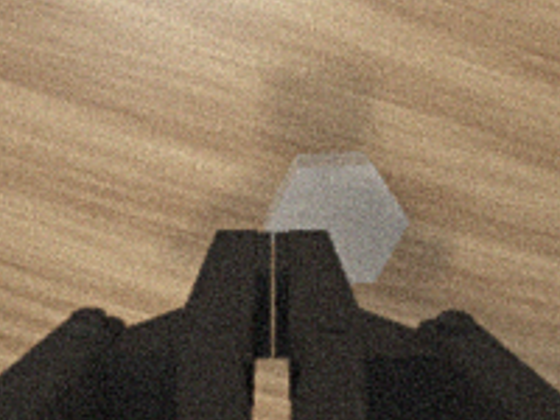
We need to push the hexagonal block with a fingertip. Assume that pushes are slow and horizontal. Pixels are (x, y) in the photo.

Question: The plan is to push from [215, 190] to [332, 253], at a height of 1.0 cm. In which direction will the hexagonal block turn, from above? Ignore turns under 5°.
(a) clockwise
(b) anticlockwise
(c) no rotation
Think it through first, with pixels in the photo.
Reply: In the photo, it goes mostly right.
The center of mass is at [334, 218].
The push's line passes below the center of mass.
Pushing right, below the center of mass, turns it counterclockwise.
Answer: b
